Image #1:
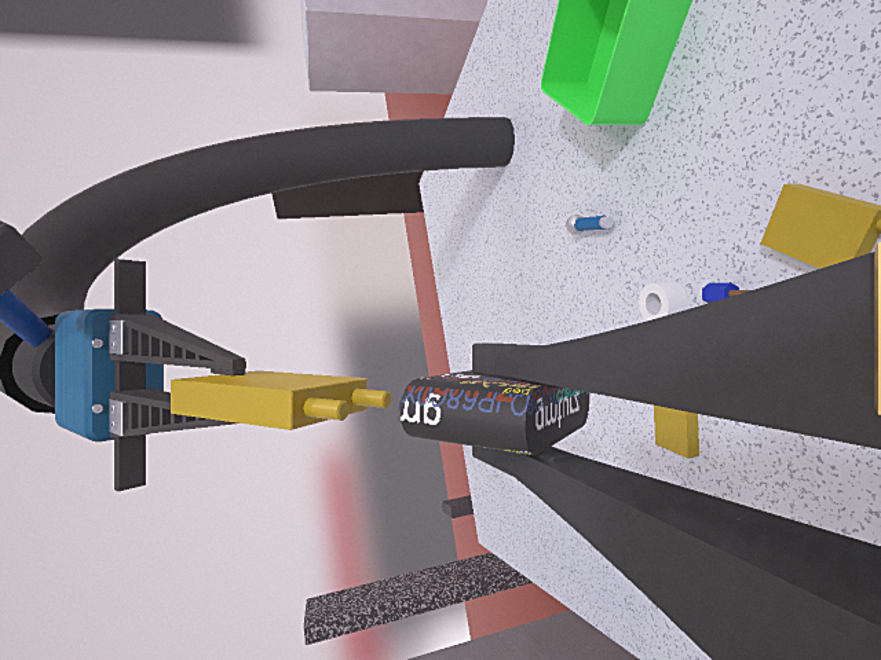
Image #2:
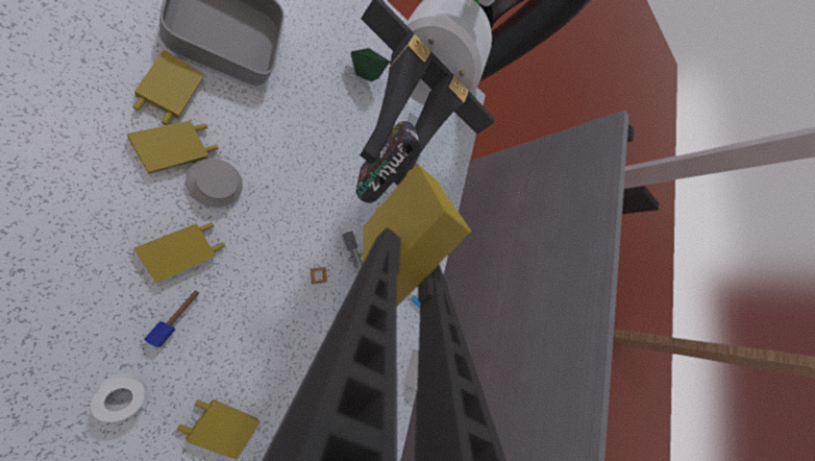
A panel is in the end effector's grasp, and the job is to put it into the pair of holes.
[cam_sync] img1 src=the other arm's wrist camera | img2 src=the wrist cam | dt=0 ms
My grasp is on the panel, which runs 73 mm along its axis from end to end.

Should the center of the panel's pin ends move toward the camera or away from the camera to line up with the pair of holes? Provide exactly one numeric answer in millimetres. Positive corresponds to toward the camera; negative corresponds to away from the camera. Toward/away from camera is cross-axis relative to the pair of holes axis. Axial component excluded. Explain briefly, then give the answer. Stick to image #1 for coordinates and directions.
Image #1: leading end at (367, 404), pair of holes at (437, 401)
Image #2: leading end at (396, 193), pair of holes at (393, 165)
Let g be the gap along the axis, d the offset away from image #1's camera, and s the offset downward in image #1
s ≈ 3.3 mm
In image #1 it looks 23.0 mm out along the axis: 0.84 g - 0.54 d + 0.01 s = 23.0
In image #2 it looks 14.2 mm out along the axis: 0.34 g + 0.81 d + 0.49 s = 14.2
Solving: g = 29.4 mm, d = 3.2 mm
Answer: 3.2
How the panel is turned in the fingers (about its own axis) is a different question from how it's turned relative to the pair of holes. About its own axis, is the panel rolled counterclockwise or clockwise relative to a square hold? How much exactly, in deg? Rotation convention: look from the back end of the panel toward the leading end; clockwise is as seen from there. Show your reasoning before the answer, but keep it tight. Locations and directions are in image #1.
Across its leading end, its midline runs from (367, 413) to (367, 396)
Square in the fingers, that would run from (367, 413) to (367, 396)
So it's rolled about 0°
Answer: 0 degrees
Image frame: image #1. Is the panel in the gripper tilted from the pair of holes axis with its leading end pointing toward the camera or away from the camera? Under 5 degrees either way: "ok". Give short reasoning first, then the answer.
Leading end at (367, 404)
50 mm back along its center line: (259, 393)
If it were straight, that would be at (271, 393)
The difference has a component of 12.5 px toward the camera
At about 2.17 px/mm, that's 12.5 / 2.17 = 5.8 mm
Its back end leans asin(5.8 / 50) = 7° that way, so its leading end points away from the camera
Answer: Away
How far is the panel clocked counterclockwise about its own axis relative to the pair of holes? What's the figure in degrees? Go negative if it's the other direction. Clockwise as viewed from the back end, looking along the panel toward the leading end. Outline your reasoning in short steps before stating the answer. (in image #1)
Across its leading end, its midline runs from (367, 413) to (367, 396)
Matched to the pair of holes, that would run from (367, 413) to (367, 396)
So it's rolled about 0°
Answer: 0
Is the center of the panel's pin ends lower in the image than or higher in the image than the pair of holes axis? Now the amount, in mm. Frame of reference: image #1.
3.3 mm lower
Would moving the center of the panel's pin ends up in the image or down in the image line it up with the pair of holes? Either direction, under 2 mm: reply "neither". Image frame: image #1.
Up
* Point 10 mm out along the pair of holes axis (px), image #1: (409, 399)
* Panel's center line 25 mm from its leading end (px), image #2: (401, 211)
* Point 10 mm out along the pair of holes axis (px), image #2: (393, 171)
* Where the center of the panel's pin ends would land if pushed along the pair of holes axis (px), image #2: (395, 173)
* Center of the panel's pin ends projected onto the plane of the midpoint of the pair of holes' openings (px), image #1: (441, 413)
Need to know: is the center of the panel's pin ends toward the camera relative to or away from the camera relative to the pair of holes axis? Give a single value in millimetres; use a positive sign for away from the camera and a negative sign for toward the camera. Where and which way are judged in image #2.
4.6
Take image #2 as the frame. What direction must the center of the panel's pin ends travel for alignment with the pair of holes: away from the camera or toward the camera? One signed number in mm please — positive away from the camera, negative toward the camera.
-4.6
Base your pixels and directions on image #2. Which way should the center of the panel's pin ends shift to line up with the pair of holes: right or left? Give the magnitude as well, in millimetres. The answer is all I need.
1.0 mm left
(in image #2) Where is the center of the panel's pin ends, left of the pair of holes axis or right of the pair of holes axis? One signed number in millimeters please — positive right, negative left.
1.0
